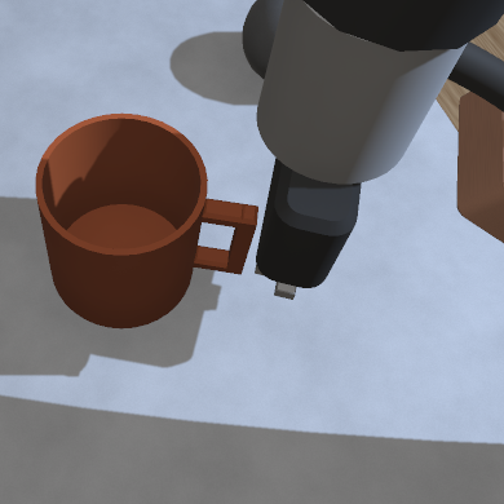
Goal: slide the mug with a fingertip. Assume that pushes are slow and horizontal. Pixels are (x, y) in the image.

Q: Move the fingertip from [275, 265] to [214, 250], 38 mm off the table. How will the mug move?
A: It slides along with almost no turn.

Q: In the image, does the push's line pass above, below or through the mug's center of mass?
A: Through it

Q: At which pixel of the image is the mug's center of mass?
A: [131, 233]

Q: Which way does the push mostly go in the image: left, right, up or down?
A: left
